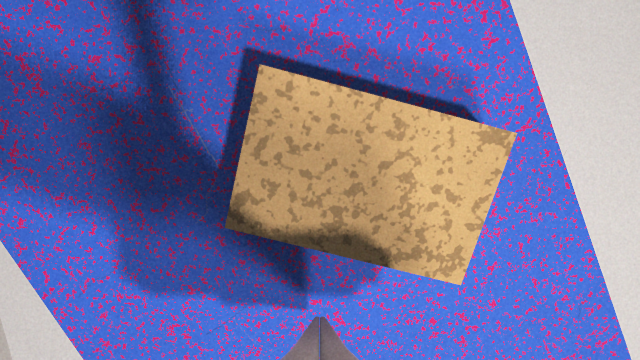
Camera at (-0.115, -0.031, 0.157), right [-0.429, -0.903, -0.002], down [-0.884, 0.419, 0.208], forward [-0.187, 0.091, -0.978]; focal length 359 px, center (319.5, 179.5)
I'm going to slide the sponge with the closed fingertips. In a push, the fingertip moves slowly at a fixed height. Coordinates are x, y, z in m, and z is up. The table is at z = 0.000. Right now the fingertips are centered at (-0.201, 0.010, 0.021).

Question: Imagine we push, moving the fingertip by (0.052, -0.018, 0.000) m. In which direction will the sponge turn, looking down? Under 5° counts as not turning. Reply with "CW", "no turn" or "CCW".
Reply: CW
